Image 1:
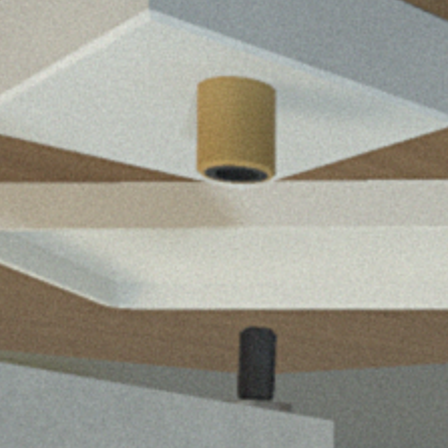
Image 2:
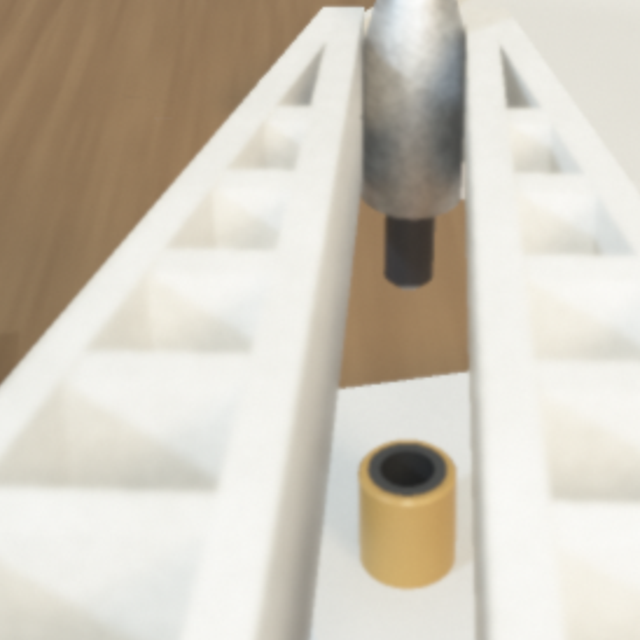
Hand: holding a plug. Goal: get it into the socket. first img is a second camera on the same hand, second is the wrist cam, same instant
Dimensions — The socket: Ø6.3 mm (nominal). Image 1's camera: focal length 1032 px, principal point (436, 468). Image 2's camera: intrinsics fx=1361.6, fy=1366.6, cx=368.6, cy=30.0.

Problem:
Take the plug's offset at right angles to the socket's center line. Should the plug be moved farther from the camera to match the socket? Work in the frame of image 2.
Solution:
No

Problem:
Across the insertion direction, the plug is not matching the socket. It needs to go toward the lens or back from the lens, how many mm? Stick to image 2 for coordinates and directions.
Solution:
Toward the lens, 5.1 mm.

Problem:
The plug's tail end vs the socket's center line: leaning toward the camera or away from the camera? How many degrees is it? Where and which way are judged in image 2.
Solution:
Toward, 1°

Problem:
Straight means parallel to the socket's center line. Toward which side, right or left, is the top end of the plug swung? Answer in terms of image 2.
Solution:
right
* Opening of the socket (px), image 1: (236, 174)
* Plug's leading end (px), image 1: (258, 328)
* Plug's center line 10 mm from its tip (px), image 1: (255, 395)
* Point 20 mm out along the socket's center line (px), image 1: (235, 313)
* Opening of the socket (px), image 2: (407, 469)
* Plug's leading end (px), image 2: (408, 279)
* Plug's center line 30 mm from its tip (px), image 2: (415, 28)
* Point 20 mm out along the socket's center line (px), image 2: (407, 317)
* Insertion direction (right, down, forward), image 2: [0.01, 0.93, 0.37]
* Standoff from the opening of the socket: 21.5 mm
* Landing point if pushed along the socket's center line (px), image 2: (408, 439)
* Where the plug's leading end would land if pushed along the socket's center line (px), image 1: (259, 182)

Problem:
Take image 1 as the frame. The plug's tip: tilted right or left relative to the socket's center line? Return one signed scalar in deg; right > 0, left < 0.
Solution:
2

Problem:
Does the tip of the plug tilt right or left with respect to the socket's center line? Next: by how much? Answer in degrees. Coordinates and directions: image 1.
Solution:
Right, 2°
